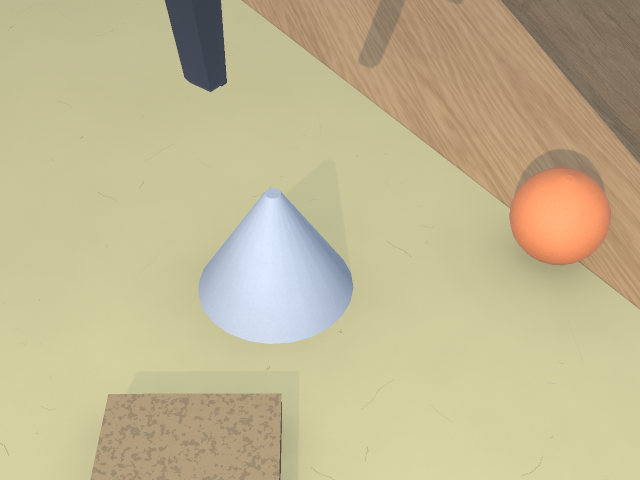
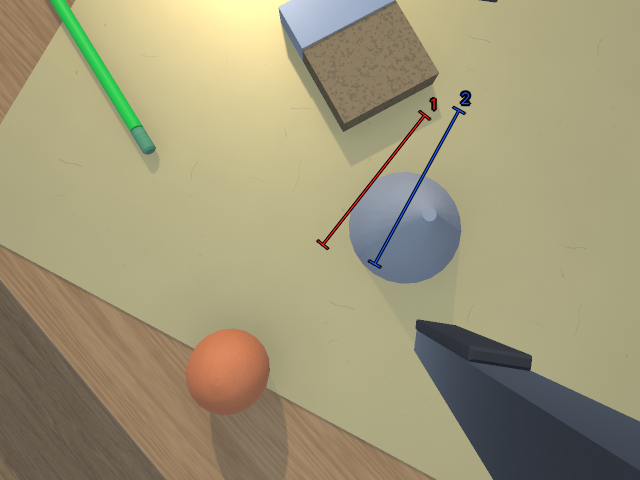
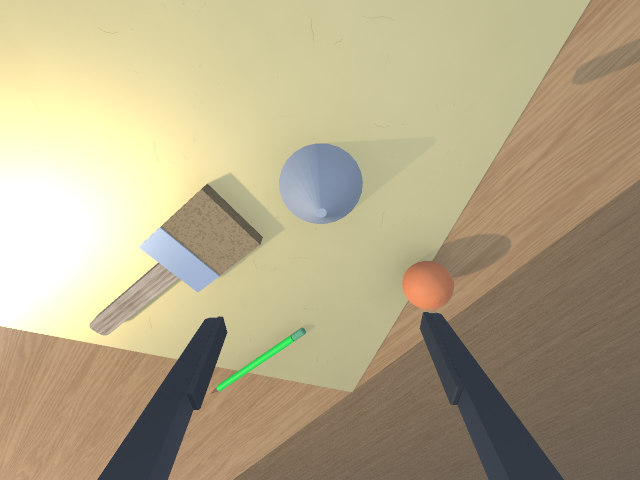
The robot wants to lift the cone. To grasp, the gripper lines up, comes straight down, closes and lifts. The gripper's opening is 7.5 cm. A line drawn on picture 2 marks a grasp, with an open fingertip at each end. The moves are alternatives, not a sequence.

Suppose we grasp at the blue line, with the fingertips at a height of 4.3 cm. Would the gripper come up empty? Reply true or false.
true

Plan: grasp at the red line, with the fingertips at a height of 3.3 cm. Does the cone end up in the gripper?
No
